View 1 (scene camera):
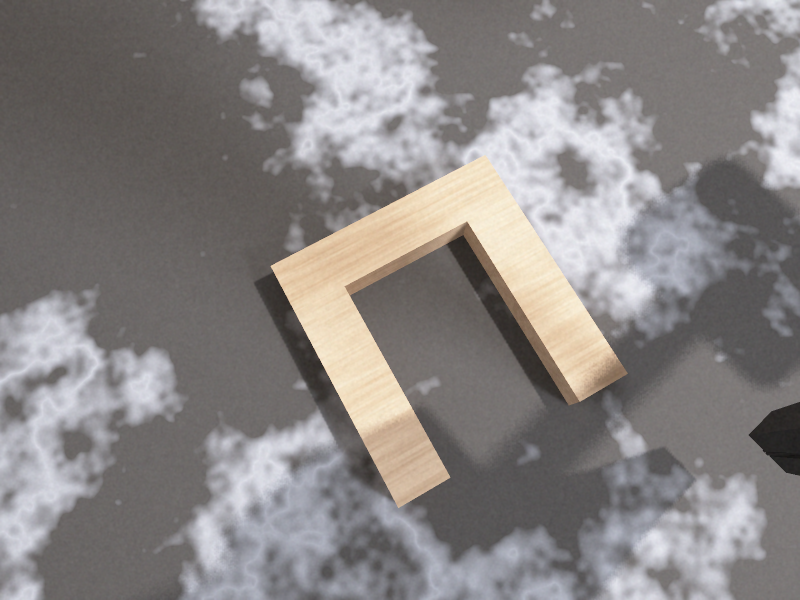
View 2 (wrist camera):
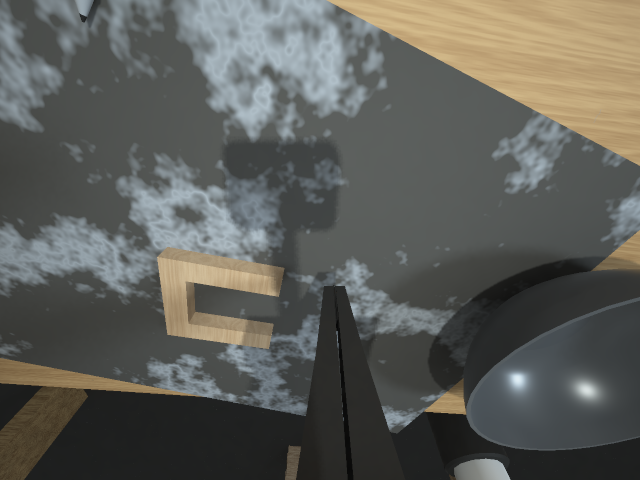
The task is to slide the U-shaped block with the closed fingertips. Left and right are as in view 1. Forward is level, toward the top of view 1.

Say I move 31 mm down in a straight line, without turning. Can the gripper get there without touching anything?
Yes.
